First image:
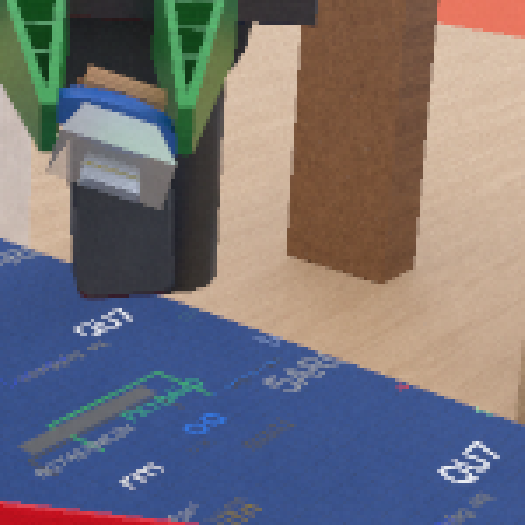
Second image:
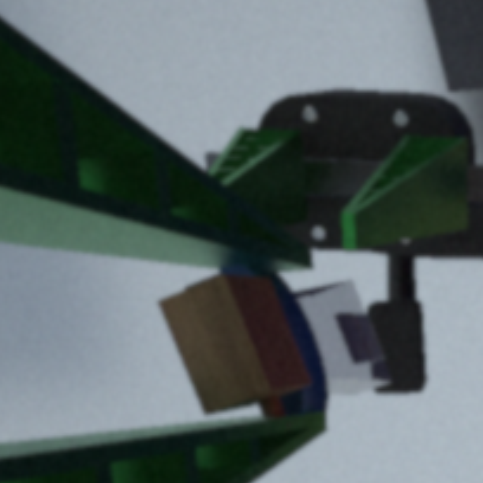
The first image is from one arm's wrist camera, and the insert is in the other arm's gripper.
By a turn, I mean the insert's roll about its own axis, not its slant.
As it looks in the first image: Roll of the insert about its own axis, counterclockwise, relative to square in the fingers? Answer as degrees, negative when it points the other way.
-17
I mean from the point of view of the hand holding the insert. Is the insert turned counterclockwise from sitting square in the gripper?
yes
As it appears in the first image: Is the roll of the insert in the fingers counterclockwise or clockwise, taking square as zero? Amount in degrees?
clockwise, 17 deg
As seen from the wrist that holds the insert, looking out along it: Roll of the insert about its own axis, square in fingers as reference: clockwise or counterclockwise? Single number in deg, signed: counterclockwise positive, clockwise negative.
17
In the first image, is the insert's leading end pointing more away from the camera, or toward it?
toward
